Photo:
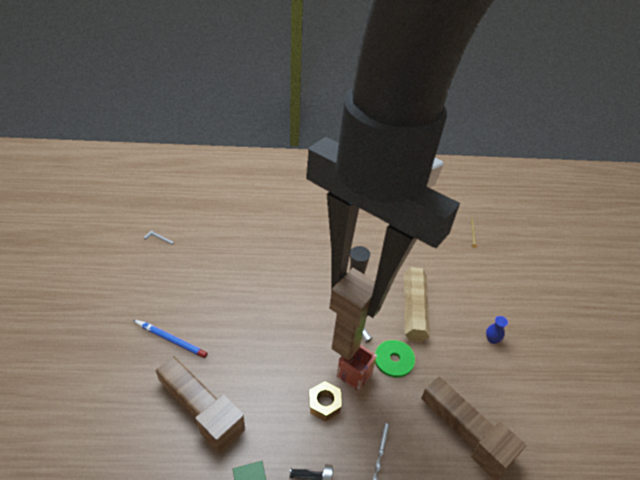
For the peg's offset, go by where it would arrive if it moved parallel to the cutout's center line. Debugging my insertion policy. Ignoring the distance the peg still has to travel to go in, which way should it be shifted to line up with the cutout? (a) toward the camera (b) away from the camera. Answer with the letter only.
a

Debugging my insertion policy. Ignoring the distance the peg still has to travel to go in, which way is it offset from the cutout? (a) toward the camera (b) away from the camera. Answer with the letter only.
b

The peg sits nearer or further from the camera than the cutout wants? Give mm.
Further, 8.1 mm.

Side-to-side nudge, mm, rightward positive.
14.8 mm

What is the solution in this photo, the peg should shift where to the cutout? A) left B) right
B

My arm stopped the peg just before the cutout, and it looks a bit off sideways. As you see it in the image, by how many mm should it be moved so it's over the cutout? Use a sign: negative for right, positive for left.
-14.8 mm
